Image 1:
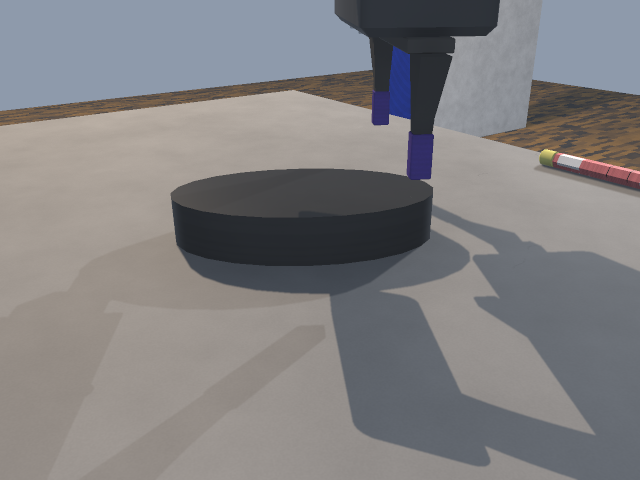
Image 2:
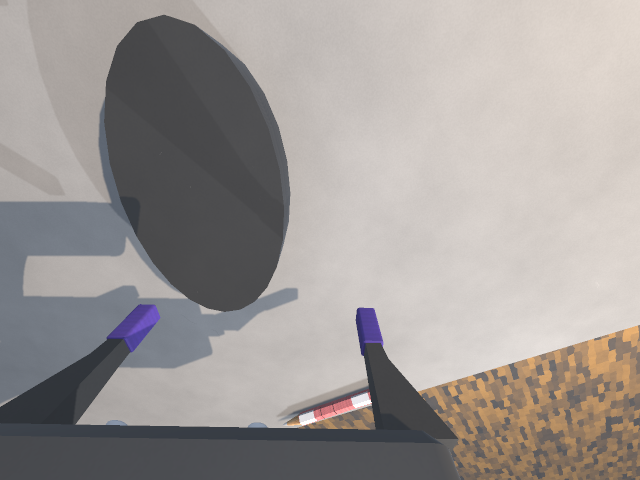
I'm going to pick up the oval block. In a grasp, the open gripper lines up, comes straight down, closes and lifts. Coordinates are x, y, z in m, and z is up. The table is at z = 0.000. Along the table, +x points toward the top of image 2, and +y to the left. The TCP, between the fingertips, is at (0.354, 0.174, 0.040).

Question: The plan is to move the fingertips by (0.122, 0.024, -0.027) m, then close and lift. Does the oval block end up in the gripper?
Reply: No

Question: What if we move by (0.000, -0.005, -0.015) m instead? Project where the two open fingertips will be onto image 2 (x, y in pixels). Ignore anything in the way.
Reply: (184, 291) and (361, 294)

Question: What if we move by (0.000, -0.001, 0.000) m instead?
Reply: (161, 311) and (358, 314)

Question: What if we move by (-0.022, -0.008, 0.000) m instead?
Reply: (185, 341) and (367, 344)
